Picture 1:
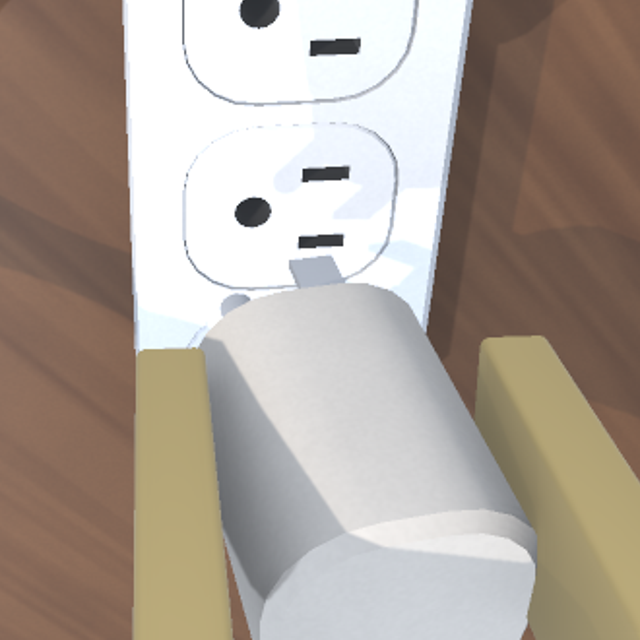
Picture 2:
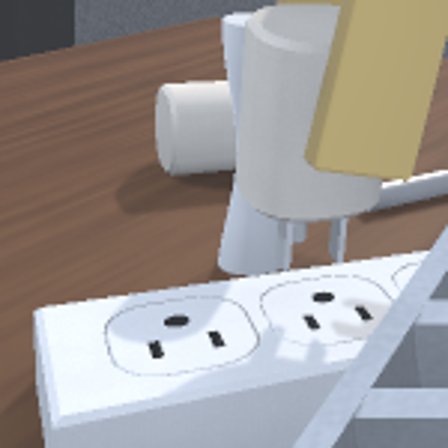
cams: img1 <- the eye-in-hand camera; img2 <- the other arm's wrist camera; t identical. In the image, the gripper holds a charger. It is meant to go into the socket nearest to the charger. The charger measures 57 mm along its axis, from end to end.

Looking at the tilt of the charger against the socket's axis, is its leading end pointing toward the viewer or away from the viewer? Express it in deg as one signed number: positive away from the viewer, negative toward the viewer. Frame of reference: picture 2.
5

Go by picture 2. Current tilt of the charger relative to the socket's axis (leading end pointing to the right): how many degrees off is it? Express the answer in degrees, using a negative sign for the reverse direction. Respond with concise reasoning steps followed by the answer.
Leading end at (302, 251)
50 mm back along its center line: (320, 54)
If it were straight, that would be at (311, 48)
The difference has a component of 9.1 px to the right
At about 4.53 px/mm, that's 9.1 / 4.53 = 2.0 mm
Its tail end leans asin(2.0 / 50) = 2° that way, so its leading end points to the left
=> -2

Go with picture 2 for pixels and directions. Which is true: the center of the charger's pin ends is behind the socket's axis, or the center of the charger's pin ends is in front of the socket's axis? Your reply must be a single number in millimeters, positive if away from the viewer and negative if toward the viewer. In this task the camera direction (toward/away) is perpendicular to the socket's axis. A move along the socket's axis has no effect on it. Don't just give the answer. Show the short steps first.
Picture 2: leading end at (302, 251), socket at (330, 308)
Picture 1: leading end at (273, 298), socket at (290, 210)
Let g be the gap along the axis, d the offset away from picture 2's camera, and s the offset to the right in picture 2
s ≈ -7.2 mm
In picture 2 it looks 13.2 mm out along the axis: 0.89 g + 0.46 d + 0.01 s = 13.2
In picture 1 it looks -6.0 mm across the axis (right is positive): -0.82 d + 0.57 s = -6.0
Solving: g = 13.7 mm, d = 2.3 mm
=> 2.3
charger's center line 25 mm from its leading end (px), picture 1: (322, 417)
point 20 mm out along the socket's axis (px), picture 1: (314, 291)
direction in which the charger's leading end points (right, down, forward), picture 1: [-0.20, -0.53, 0.82]
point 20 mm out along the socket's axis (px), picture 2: (334, 230)
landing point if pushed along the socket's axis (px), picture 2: (300, 303)
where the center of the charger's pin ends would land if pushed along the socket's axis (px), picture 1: (260, 243)
